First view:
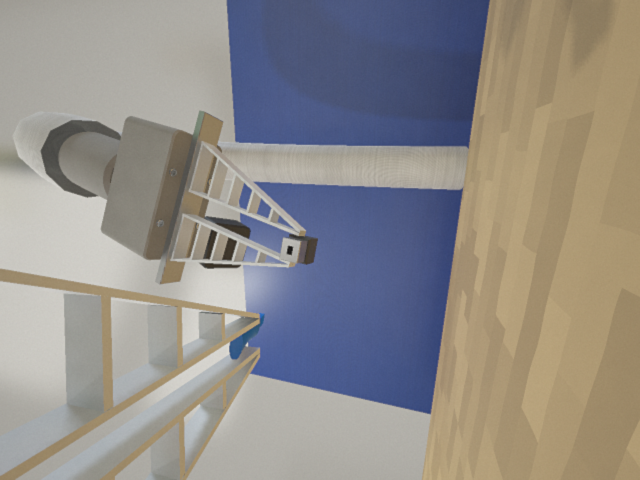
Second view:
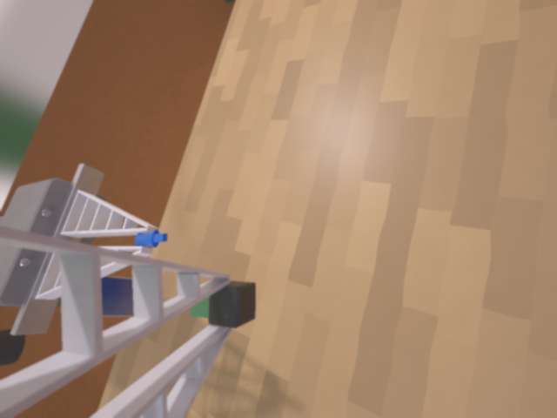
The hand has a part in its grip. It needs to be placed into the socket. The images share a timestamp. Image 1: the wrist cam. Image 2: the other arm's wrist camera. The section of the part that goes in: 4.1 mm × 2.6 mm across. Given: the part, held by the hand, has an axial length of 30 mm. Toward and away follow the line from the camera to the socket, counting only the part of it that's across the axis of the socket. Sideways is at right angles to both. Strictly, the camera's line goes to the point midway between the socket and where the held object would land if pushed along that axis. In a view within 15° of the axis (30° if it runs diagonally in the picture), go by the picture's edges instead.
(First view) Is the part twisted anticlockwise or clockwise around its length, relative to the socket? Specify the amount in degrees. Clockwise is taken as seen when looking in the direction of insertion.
Hard to tell from this view: probably between 23 degrees clockwise and 8 degrees anticlockwise. A closer look or another angle would help.
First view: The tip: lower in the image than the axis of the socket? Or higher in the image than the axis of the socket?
Lower
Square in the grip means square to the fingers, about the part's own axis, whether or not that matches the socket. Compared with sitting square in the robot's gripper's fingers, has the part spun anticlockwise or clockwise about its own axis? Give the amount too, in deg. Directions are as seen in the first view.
Unclear from this view: probably between 23 degrees clockwise and 8 degrees anticlockwise. I'd look again from closer, or from another side.
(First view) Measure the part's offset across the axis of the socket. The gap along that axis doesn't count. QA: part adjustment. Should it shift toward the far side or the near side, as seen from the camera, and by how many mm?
Near side, 11 mm
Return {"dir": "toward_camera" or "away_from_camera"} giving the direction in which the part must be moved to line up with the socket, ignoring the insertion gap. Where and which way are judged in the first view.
{"dir": "toward_camera"}
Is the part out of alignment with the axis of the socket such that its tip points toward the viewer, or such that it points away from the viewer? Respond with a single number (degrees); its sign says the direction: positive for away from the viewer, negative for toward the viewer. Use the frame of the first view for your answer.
12
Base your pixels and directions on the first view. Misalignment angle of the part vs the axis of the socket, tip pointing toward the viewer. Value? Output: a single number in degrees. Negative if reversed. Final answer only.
-12
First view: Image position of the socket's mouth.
[289, 250]
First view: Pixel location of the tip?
[261, 317]
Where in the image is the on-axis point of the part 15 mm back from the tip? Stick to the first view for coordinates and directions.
[250, 329]
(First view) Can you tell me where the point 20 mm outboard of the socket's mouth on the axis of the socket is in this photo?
[272, 252]
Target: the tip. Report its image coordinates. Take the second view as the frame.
[165, 237]
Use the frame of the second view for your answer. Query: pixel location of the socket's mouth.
[198, 298]
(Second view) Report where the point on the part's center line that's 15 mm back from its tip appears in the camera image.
[151, 239]
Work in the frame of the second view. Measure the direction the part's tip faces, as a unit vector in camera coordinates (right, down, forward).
[0.79, -0.13, -0.60]
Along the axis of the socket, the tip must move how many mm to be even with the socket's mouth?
27 mm
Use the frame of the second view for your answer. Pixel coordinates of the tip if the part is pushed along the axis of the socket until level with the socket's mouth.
[206, 236]
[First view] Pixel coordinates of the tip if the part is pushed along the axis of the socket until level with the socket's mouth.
[286, 302]
